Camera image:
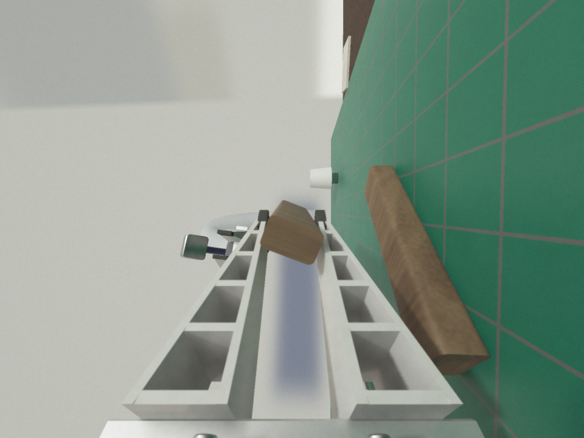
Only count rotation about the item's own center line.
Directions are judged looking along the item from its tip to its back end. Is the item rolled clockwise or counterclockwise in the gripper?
counterclockwise
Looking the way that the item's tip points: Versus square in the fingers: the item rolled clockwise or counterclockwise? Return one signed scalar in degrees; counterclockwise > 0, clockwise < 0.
-21
